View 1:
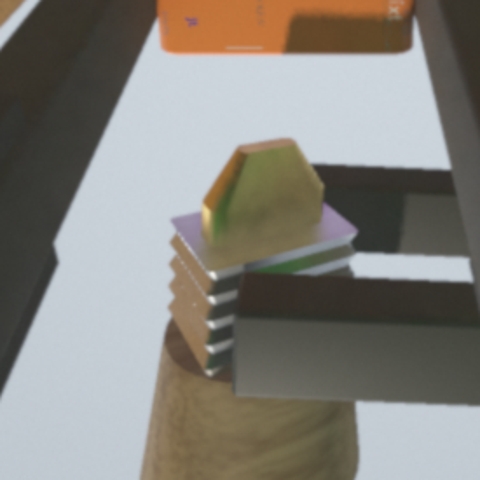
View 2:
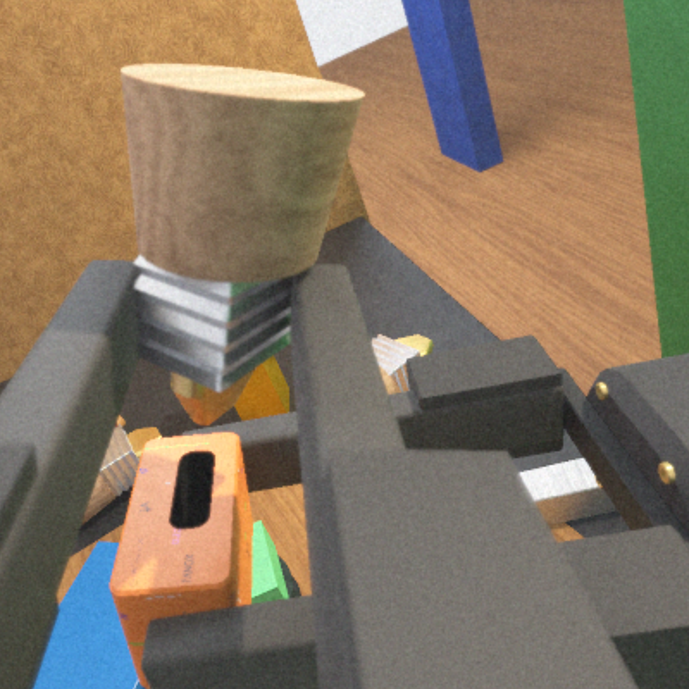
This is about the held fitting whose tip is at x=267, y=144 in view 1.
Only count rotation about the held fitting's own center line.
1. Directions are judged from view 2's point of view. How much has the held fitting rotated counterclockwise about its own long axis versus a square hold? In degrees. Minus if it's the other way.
-31
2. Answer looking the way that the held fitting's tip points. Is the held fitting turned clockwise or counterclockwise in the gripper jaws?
clockwise
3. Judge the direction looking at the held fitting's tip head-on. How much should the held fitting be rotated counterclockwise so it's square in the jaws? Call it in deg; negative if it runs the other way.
-31
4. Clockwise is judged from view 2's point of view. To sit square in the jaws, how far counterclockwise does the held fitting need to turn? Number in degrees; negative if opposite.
31
